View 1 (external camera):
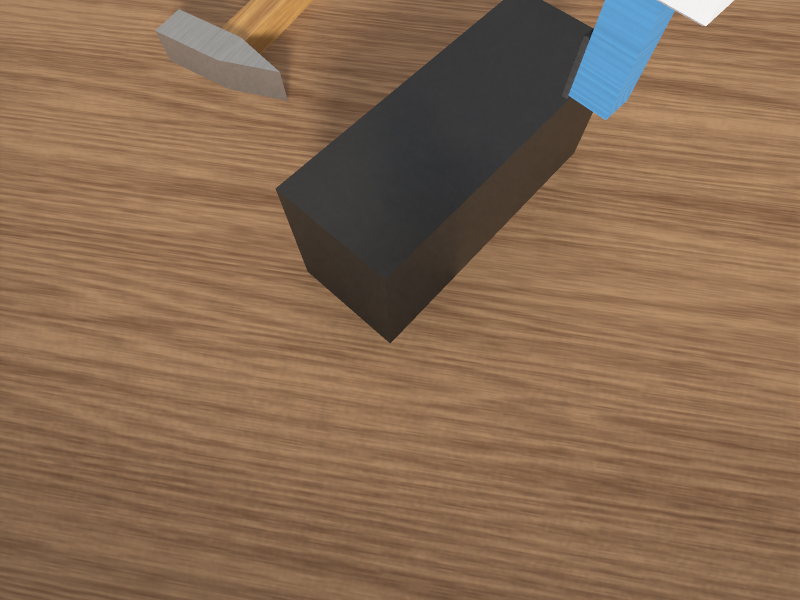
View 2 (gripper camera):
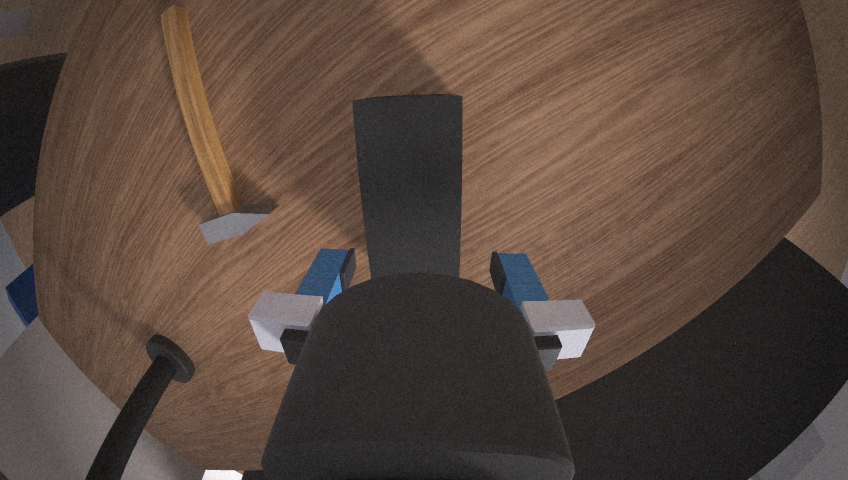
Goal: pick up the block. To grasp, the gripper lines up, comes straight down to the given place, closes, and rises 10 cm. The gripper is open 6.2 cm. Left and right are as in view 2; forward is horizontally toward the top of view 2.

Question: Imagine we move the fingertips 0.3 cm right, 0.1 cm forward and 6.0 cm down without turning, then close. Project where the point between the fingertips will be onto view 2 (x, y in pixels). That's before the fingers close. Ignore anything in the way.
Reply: [429, 208]

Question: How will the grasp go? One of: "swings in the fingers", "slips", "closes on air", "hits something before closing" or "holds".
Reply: hits something before closing
